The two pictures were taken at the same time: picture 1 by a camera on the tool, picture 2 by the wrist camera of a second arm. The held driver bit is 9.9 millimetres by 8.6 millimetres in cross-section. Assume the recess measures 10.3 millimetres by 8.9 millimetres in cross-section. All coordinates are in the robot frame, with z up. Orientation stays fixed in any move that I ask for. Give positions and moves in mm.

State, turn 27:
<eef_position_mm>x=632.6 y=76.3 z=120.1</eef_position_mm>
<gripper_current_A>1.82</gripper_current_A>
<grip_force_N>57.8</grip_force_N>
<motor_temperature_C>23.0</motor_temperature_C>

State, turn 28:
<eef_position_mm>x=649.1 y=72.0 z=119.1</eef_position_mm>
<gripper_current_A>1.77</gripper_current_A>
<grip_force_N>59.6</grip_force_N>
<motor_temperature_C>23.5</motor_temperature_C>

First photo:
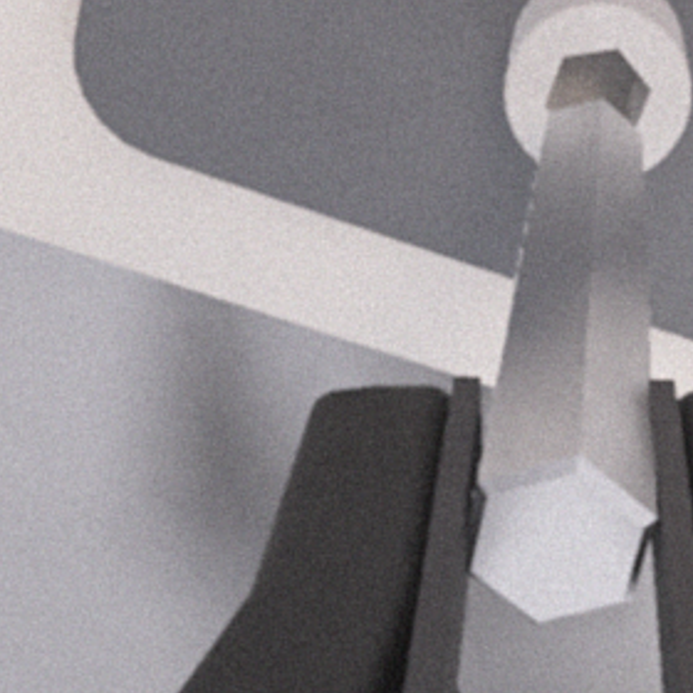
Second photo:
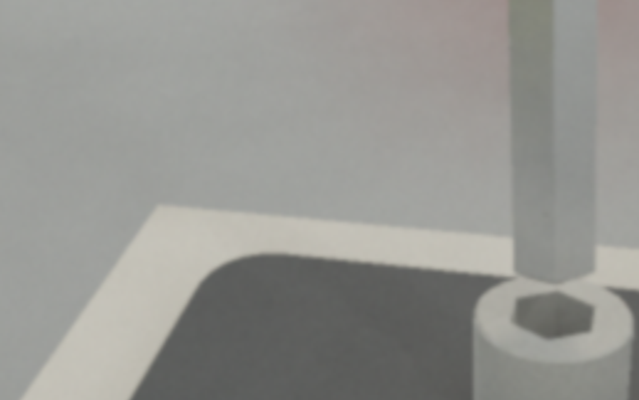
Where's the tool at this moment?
x=649.1 y=72.0 z=119.1
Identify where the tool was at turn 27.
x=632.6 y=76.3 z=120.1
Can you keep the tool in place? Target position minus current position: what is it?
x=0.0 y=0.0 z=0.0
